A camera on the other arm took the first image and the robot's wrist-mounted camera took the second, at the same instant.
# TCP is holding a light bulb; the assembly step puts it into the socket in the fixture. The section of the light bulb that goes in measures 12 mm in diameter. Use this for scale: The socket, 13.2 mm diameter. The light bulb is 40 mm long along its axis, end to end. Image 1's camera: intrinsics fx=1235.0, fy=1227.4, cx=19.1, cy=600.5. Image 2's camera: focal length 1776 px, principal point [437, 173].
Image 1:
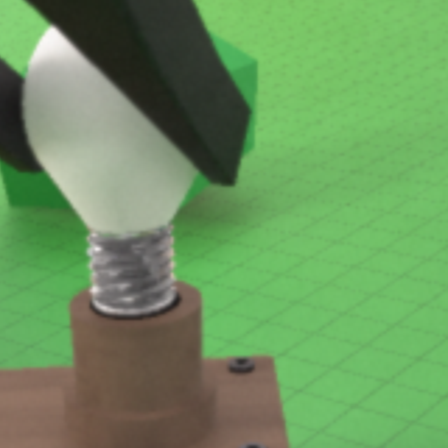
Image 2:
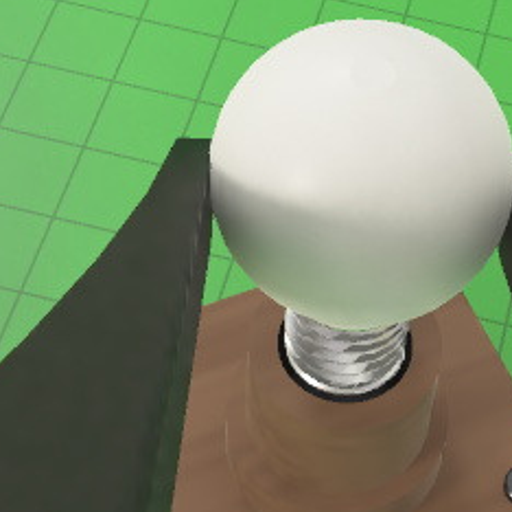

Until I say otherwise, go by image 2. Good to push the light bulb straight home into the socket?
Yes. It's lined up and straight, so push it straight in.
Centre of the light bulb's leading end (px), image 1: [133, 300]
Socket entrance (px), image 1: [135, 301]
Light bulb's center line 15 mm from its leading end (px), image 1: [128, 196]
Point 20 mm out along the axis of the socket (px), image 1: [128, 159]
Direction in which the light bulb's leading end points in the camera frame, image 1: [0.10, 0.81, 0.58]
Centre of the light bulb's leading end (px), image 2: [344, 345]
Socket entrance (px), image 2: [345, 343]
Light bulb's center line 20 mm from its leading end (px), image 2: [357, 223]
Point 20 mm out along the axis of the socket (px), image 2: [359, 222]
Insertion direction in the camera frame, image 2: [-0.10, 0.61, 0.79]
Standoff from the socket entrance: 0.0002 m
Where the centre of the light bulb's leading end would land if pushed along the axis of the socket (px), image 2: [344, 346]
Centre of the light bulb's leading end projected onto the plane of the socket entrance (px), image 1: [133, 302]
